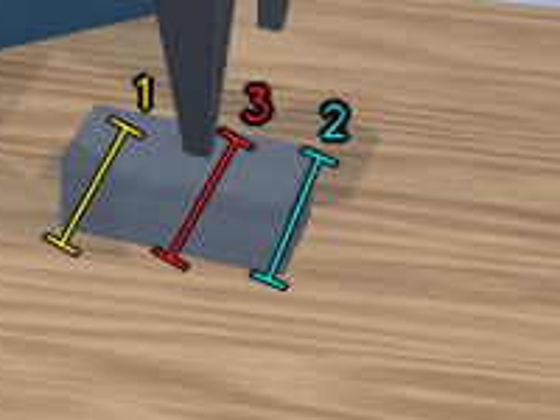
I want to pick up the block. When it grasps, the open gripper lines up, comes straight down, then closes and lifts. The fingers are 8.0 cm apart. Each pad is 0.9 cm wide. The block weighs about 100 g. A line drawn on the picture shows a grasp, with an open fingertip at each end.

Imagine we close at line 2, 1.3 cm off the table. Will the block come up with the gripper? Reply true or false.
true
